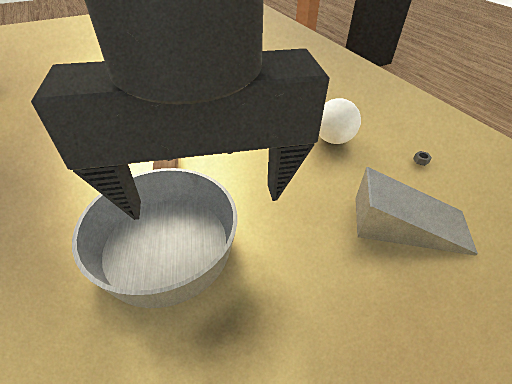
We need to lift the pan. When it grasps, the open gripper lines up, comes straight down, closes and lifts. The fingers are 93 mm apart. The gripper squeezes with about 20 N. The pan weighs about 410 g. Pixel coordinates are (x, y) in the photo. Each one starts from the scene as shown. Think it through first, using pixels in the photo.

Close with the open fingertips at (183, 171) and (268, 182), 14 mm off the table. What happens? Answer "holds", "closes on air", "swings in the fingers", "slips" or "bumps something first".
Way in: a finger hits the pan at (175, 161).
Answer: bumps something first

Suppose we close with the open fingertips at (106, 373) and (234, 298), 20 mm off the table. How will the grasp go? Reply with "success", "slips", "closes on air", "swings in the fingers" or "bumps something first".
Way in: clear.
Between the pads: nothing. They close 11 mm to the side of it.
Answer: closes on air
